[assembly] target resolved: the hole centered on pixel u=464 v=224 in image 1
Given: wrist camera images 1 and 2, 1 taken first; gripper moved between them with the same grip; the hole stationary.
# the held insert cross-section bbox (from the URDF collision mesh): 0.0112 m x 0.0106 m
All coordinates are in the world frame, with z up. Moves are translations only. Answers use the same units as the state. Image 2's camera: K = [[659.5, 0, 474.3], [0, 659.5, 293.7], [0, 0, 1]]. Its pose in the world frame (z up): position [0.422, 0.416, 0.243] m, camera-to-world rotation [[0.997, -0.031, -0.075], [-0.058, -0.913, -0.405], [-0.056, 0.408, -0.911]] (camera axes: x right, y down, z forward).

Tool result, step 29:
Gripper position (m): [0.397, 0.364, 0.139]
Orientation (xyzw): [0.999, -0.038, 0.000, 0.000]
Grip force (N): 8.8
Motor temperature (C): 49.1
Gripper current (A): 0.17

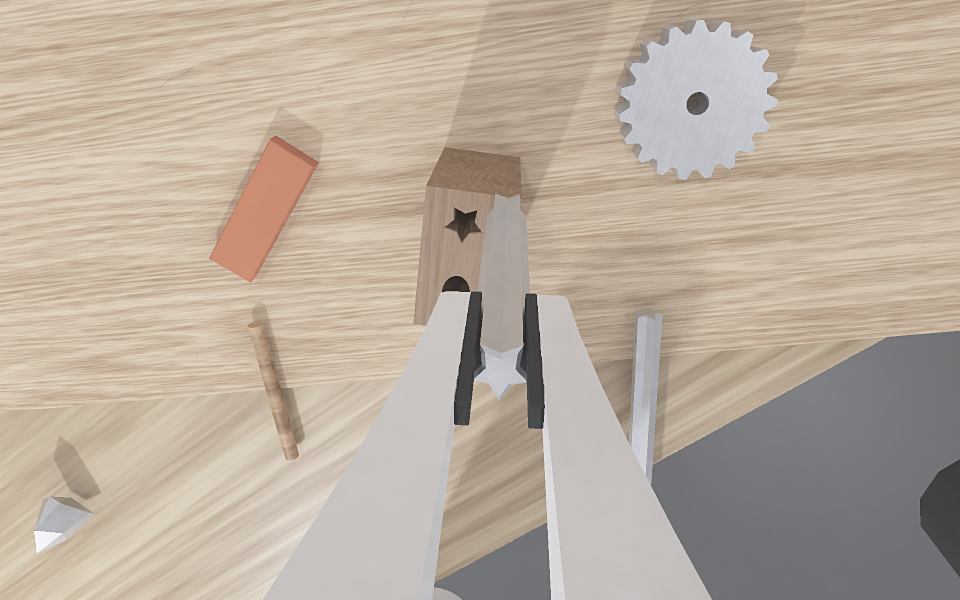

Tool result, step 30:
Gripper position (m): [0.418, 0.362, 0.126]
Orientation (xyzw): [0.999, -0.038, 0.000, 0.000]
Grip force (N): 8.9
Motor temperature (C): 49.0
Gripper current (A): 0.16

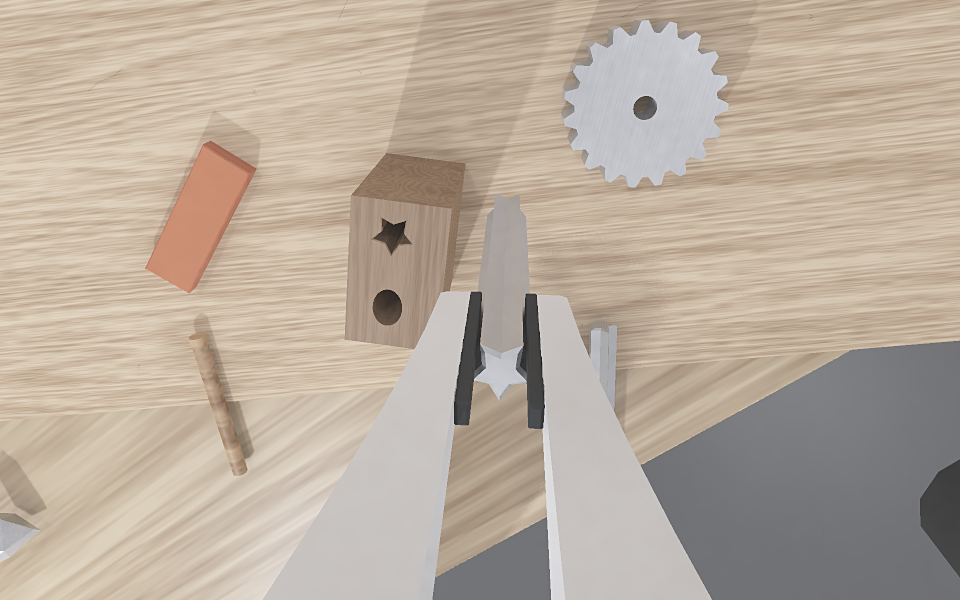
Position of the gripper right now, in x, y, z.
[0.418, 0.362, 0.126]
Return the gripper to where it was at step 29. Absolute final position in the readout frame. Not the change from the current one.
[0.397, 0.364, 0.139]
